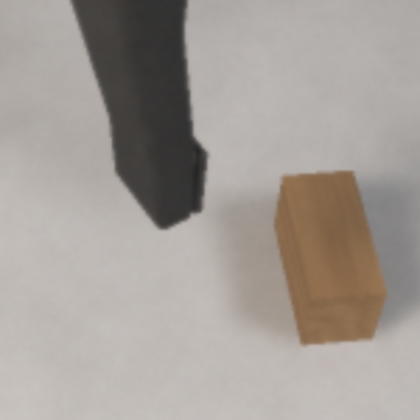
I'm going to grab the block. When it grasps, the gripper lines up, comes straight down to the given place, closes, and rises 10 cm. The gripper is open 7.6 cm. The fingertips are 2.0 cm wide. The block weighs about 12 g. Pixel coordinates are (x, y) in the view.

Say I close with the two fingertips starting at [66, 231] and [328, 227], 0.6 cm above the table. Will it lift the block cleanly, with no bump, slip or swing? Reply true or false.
false
